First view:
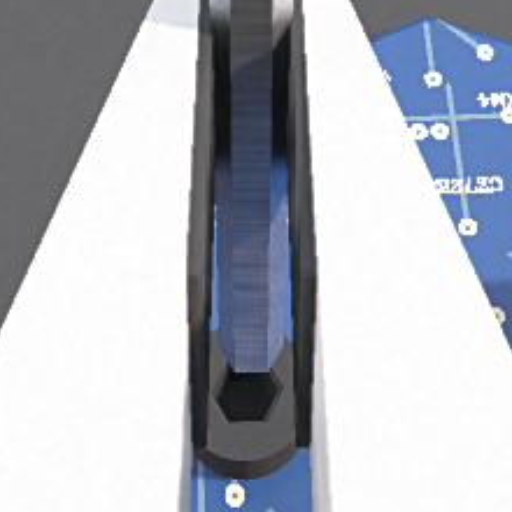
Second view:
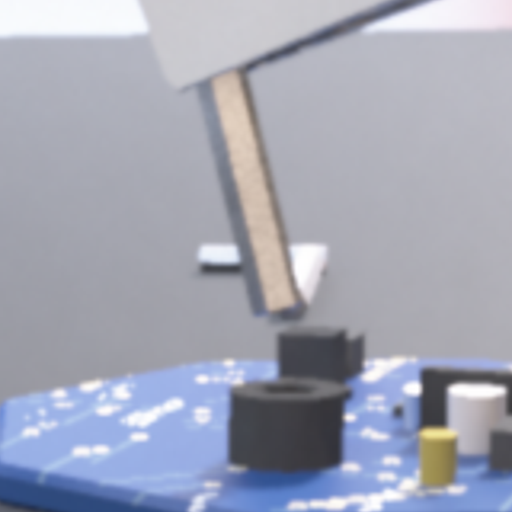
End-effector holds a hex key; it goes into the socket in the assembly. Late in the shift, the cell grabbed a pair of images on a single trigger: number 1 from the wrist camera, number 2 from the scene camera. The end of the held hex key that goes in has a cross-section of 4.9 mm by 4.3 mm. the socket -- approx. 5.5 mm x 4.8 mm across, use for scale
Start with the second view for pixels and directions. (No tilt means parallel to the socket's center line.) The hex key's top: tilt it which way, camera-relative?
Toward the camera.
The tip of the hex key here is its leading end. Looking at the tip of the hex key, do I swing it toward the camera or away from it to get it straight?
Away
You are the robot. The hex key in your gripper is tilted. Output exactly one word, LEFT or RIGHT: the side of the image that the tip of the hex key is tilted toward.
RIGHT
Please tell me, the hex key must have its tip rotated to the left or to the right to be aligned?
To the left.
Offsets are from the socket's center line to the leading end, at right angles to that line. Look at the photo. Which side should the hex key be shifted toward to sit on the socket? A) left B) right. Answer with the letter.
B
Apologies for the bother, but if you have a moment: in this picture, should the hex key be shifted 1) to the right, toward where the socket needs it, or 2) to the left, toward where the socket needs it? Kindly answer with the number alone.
1
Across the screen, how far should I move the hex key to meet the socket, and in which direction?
1 mm to the right
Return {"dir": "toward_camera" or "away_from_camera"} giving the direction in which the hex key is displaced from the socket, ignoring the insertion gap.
{"dir": "away_from_camera"}
